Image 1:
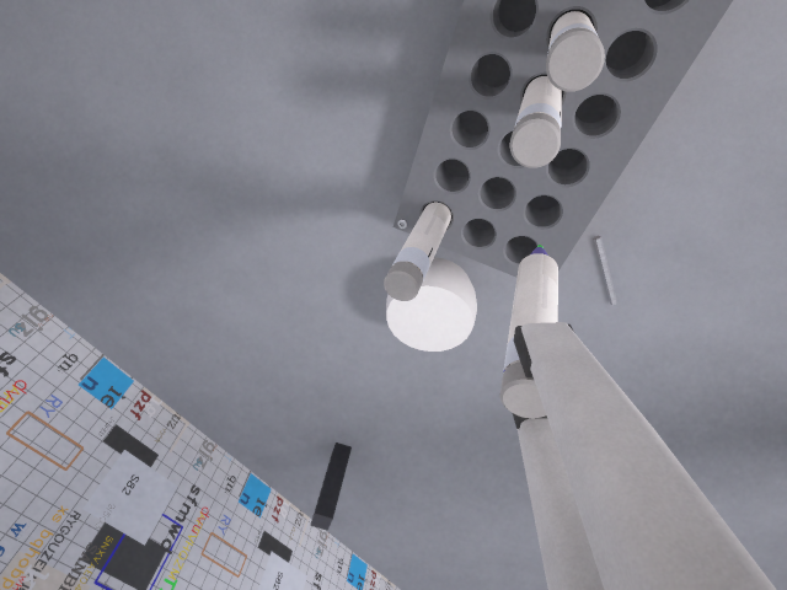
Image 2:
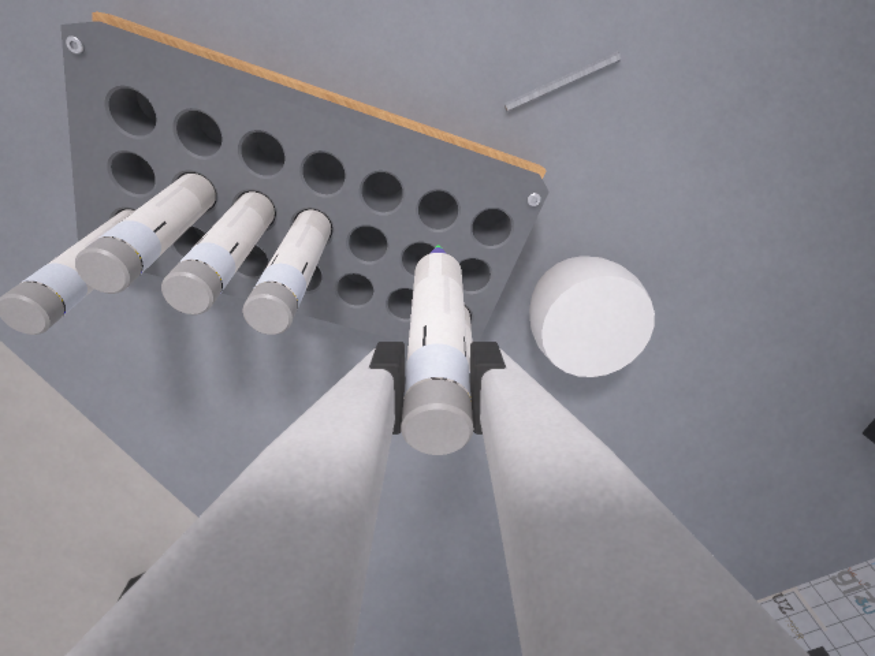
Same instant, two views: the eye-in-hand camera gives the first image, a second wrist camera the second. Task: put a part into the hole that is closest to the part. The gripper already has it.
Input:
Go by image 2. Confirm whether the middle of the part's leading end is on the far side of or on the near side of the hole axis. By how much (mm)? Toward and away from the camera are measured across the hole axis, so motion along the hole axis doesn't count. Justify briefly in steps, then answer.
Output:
Image 2: leading end at (438, 247), hole at (438, 211)
Image 1: leading end at (539, 246), hole at (542, 212)
Let g be the gap along the axis, d the offset away from image 2's camera, and s the offset to the right in image 2
s ≈ 0.0 mm
In image 2 it looks 14.5 mm out along the axis: 0.36 g + 0.93 d = 14.5
In image 1 it looks 16.7 mm out along the axis: 0.41 g - 0.06 d + 0.91 s = 16.7
Solving: g = 40.7 mm, d = -0.2 mm
Answer: 0.2 mm to the near side
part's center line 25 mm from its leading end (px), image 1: (537, 272)
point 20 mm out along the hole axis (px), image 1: (541, 228)
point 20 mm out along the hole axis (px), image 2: (438, 227)
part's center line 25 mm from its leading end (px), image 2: (438, 275)
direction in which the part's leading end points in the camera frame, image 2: [0.00, -0.56, 0.83]
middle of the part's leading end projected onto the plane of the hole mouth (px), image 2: (438, 211)
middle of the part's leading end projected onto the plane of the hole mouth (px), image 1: (542, 212)
